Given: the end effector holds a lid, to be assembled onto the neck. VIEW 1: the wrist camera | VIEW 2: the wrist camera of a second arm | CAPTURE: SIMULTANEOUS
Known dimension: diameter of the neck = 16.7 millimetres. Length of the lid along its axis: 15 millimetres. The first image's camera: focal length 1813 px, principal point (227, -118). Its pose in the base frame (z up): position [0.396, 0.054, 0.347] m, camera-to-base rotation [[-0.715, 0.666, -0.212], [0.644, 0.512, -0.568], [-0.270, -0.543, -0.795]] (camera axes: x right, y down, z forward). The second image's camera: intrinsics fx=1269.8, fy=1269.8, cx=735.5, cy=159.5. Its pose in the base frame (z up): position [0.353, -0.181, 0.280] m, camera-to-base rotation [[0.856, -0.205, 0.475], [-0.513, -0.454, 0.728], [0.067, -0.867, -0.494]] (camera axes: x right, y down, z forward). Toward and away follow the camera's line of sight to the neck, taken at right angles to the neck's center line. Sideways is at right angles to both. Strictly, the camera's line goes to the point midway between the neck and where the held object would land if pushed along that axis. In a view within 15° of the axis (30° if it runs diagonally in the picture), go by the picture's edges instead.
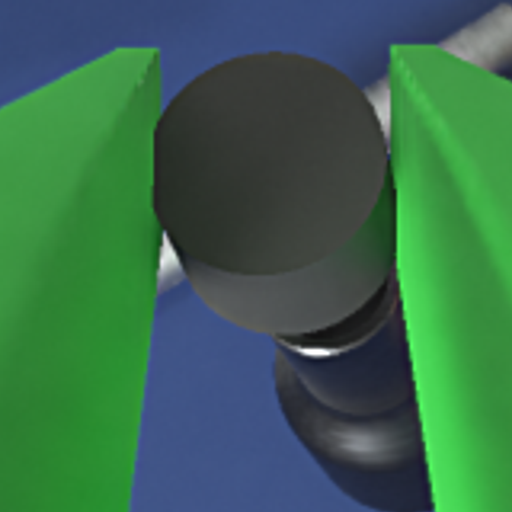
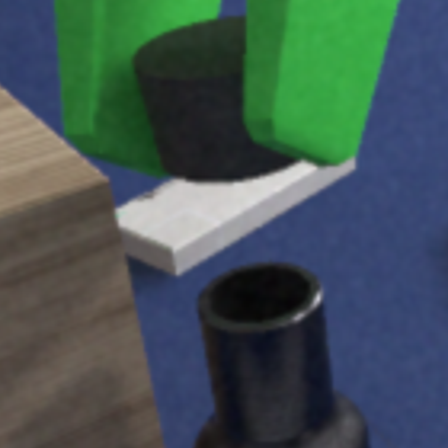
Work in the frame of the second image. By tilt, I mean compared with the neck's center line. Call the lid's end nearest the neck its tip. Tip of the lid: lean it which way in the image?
Left

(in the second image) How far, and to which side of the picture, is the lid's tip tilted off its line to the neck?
5° to the right

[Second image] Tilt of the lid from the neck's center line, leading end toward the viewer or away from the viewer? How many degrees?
toward, 4°

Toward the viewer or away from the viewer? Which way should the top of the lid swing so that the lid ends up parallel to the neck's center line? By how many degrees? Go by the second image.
toward, 4°

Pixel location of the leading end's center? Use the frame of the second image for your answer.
(245, 147)

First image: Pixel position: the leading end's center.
(288, 226)

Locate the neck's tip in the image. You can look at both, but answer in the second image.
(259, 293)

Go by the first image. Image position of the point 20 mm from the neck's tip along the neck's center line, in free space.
(277, 198)

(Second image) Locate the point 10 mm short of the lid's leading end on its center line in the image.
(228, 79)

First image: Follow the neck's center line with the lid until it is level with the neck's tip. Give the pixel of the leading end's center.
(339, 307)

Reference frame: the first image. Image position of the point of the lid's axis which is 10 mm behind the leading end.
(273, 182)

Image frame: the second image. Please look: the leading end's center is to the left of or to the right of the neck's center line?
right

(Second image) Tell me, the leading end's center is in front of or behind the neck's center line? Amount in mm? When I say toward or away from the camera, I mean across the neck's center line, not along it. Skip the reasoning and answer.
behind, 3.8 mm

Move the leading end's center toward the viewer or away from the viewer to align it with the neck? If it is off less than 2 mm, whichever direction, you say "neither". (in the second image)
toward

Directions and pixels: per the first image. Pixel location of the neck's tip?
(325, 276)

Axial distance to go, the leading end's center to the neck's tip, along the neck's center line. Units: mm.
21.5 mm

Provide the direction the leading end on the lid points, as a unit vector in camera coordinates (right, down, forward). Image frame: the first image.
[0.17, 0.55, 0.82]

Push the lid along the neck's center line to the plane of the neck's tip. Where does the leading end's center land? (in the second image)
(263, 278)

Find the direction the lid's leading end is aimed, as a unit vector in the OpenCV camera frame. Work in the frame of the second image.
[0.04, 0.88, 0.47]
